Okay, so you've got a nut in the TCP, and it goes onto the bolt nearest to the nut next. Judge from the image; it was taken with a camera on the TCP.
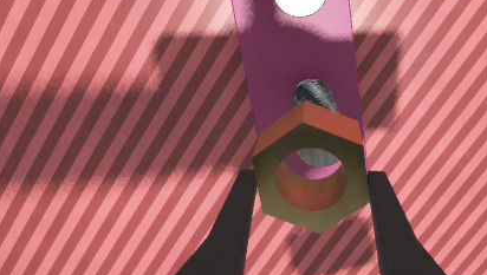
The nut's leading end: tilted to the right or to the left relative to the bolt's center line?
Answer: Right
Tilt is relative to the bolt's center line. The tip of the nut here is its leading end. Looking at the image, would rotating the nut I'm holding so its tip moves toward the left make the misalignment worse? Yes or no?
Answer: No
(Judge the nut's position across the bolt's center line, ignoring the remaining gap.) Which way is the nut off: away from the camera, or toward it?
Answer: toward
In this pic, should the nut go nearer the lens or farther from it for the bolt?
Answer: Farther
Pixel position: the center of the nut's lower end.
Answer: [312, 151]
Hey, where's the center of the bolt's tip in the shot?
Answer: [322, 145]
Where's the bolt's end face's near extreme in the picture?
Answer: [318, 123]
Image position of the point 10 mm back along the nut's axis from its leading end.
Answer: [312, 167]
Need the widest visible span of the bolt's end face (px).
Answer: 49
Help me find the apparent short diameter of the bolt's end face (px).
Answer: 44
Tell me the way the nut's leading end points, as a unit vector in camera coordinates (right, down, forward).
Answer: [0.03, -0.26, 0.97]
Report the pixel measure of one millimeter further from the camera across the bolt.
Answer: 2.4
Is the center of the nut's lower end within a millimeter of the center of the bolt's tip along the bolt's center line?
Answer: No
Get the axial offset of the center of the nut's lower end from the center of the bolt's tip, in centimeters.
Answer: 1.39
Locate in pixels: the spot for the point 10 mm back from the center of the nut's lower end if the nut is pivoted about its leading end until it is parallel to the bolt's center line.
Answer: [315, 167]
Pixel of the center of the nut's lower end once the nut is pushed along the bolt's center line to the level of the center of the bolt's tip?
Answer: [310, 133]
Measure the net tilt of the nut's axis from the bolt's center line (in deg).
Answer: 5.7
